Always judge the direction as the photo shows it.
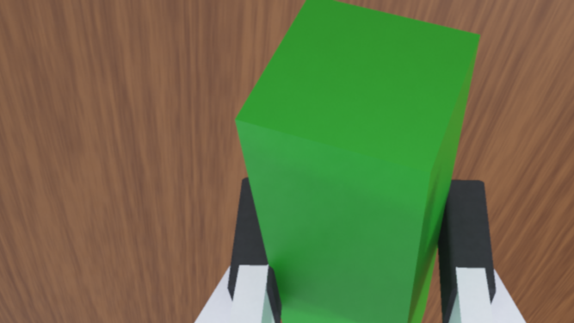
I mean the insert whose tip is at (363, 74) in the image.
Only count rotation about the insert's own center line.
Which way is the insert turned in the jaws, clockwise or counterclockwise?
clockwise

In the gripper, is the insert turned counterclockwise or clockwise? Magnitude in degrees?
clockwise, 18.4°

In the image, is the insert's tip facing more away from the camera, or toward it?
toward
